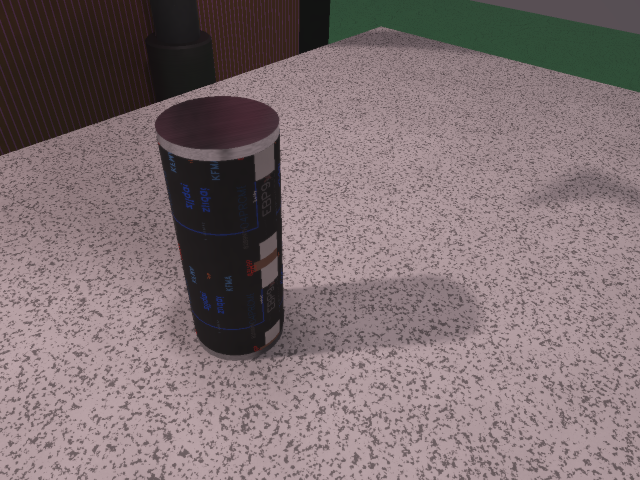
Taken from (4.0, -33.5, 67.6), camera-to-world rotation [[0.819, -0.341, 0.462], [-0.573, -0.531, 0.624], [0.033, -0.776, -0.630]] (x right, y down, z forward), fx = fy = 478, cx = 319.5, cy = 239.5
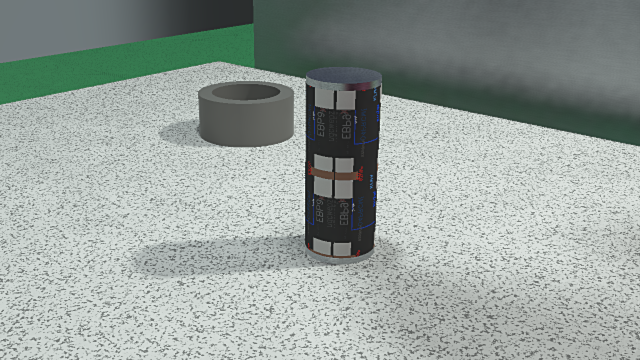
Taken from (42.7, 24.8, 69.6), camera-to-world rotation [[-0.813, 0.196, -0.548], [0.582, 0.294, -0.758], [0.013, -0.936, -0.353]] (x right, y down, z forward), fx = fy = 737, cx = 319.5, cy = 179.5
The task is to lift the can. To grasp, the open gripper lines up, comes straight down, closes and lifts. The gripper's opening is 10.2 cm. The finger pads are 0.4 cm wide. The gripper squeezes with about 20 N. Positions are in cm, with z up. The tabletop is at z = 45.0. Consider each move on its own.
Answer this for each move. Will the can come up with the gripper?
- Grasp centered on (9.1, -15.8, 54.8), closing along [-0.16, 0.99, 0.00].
No.
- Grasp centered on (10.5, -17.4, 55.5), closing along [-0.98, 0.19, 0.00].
No.
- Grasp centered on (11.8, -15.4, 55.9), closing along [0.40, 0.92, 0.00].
Yes.
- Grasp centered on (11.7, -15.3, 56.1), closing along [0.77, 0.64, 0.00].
Yes.
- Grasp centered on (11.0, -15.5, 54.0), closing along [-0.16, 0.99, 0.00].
Yes.
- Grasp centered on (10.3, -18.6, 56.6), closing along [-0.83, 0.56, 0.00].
No.
